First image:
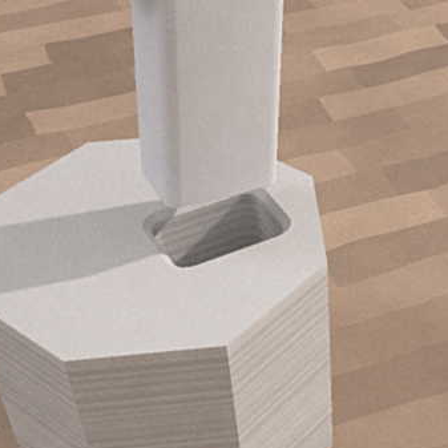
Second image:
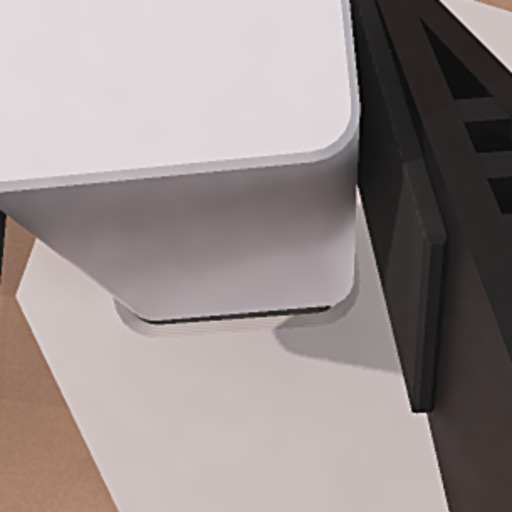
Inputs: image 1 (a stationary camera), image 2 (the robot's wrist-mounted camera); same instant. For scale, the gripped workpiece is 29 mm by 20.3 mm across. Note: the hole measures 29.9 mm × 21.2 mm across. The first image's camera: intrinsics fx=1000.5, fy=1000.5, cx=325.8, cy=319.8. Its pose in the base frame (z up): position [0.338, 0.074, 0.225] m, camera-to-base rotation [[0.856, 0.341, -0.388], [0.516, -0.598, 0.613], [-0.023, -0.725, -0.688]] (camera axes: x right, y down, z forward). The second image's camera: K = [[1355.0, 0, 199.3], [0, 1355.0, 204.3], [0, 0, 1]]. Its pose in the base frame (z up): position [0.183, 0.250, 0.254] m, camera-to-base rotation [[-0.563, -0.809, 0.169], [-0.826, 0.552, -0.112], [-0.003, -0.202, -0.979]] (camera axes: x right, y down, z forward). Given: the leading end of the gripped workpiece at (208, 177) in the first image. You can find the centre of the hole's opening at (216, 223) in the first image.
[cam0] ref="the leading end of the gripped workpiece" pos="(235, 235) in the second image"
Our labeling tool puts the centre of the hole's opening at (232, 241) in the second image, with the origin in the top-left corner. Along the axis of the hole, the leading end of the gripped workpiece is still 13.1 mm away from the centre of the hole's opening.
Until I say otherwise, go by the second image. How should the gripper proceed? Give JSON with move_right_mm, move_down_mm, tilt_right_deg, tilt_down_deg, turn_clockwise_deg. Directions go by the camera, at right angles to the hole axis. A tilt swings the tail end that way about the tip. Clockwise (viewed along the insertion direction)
{"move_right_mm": -0.1, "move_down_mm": -1.6, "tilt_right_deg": 6, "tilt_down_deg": 0, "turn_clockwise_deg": 0}
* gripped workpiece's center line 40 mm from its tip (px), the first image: (207, 21)
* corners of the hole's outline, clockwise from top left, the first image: (145, 219), (251, 184), (288, 226), (178, 266)
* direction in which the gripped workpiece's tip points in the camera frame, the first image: [-0.07, 0.76, 0.65]
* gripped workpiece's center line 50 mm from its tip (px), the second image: (192, 141)
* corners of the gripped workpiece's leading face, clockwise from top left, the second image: (124, 173), (337, 152), (351, 299), (133, 318)
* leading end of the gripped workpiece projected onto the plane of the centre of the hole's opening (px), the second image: (233, 252)
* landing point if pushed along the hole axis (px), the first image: (214, 219)
